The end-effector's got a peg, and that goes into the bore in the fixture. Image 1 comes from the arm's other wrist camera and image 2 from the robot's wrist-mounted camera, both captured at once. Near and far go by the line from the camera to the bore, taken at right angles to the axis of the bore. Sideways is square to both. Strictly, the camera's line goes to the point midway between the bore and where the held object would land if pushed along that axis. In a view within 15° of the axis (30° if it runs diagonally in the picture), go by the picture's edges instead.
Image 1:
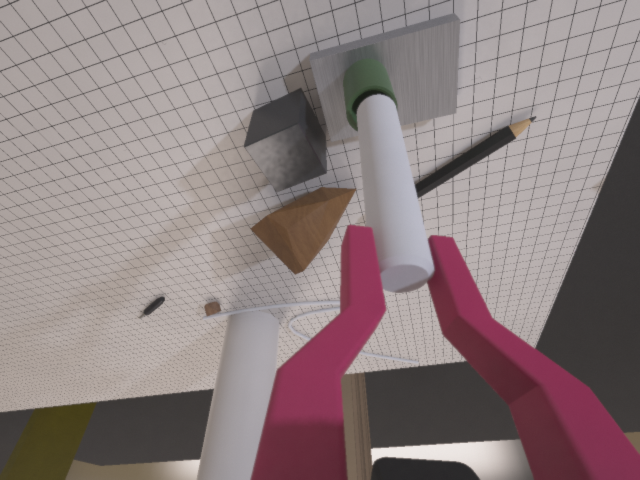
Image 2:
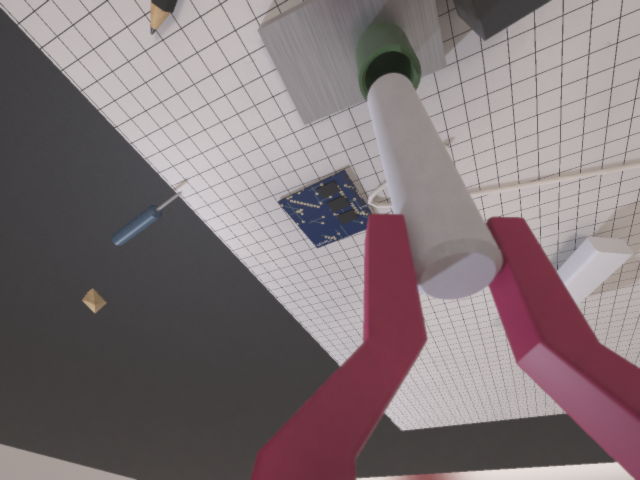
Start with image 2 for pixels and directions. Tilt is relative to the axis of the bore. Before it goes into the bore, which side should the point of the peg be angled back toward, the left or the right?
It should be angled back toward the right.
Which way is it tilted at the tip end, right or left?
left
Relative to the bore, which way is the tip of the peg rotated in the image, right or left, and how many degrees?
Left, 2 degrees
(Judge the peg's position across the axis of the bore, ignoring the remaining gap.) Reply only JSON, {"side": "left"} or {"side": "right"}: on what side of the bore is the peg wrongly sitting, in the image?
{"side": "left"}
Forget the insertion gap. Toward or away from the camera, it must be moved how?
Toward the camera
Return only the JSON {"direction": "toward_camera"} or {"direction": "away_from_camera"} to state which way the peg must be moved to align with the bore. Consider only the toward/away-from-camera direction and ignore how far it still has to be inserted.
{"direction": "toward_camera"}
